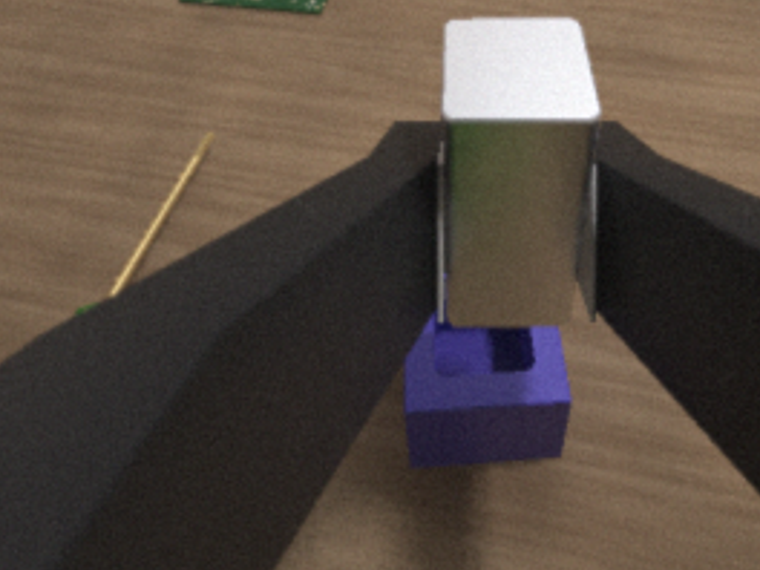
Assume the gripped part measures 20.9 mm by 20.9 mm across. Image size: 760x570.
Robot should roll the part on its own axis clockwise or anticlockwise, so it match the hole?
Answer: anticlockwise
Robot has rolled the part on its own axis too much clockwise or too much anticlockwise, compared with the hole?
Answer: clockwise
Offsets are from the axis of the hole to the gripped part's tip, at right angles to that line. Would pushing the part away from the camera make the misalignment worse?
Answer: No
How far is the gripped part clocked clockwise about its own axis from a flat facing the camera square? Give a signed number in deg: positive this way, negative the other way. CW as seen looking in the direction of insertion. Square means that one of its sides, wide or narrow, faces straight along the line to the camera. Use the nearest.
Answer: -6
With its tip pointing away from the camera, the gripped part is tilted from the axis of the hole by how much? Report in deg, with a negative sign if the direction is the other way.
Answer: -1
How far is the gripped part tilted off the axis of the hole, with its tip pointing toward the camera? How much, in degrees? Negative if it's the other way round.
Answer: 1
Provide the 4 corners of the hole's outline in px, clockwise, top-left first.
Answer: (431, 278), (522, 272), (536, 370), (434, 377)
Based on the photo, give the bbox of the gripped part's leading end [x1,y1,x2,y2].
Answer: [449, 220, 569, 326]
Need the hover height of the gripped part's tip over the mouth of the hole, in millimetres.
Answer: 38 mm
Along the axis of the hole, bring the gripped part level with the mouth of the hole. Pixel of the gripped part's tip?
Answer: (500, 371)
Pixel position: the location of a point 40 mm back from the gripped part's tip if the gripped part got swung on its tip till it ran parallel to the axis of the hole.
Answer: (515, 114)
